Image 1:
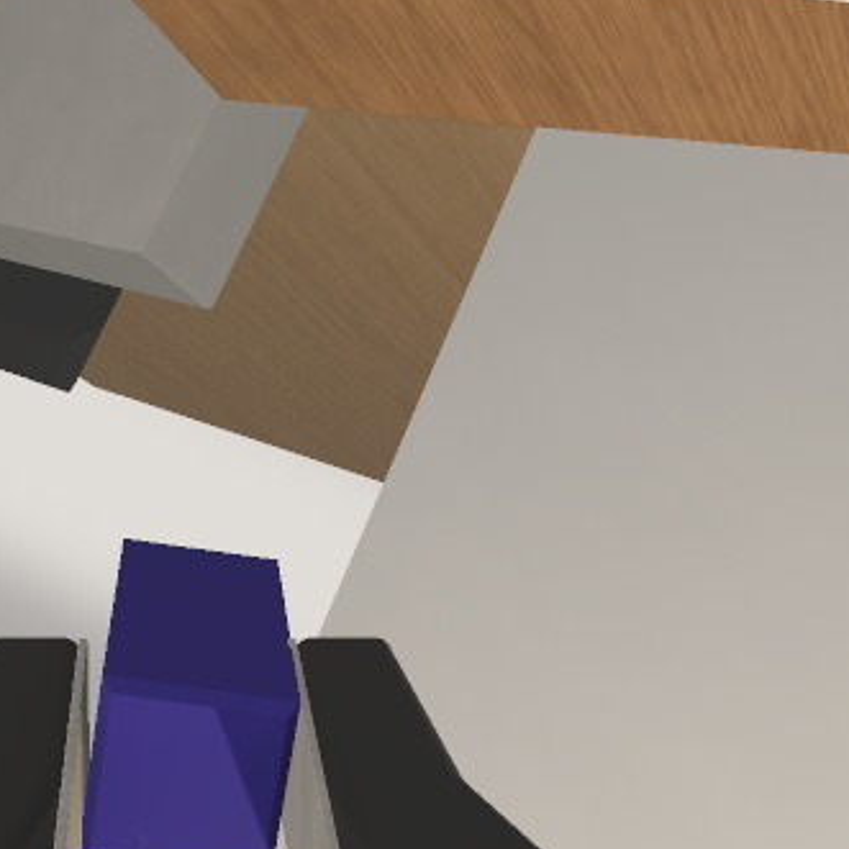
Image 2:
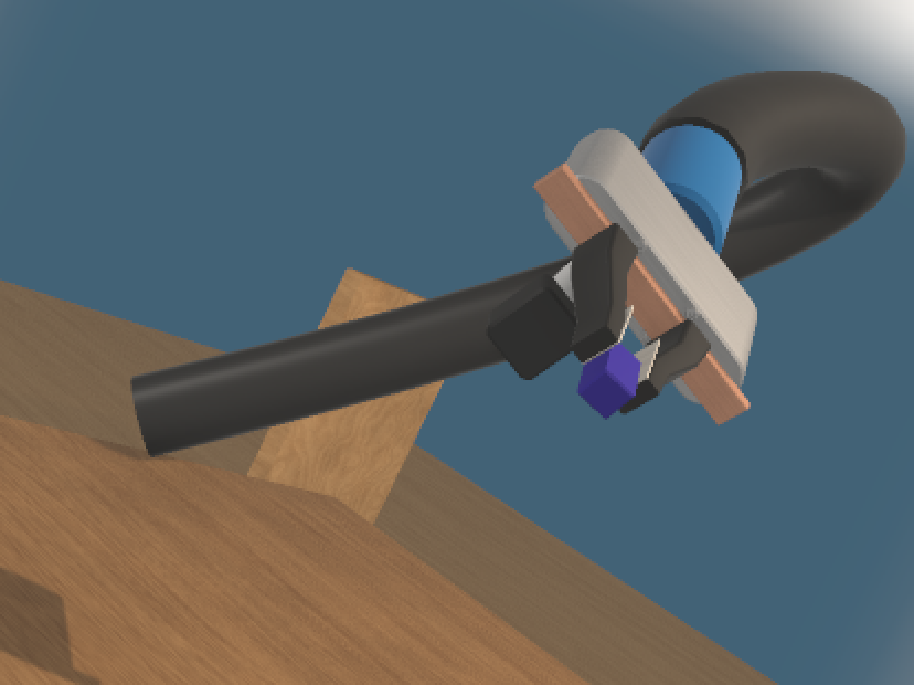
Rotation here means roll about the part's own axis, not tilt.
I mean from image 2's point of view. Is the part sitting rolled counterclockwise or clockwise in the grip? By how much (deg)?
Counterclockwise, 8°
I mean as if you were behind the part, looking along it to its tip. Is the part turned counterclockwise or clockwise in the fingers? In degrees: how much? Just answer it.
Clockwise, 8°
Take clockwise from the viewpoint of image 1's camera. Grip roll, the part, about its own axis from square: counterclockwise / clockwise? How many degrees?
Clockwise, 8°
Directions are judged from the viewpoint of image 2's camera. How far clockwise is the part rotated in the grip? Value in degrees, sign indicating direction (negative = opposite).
-8
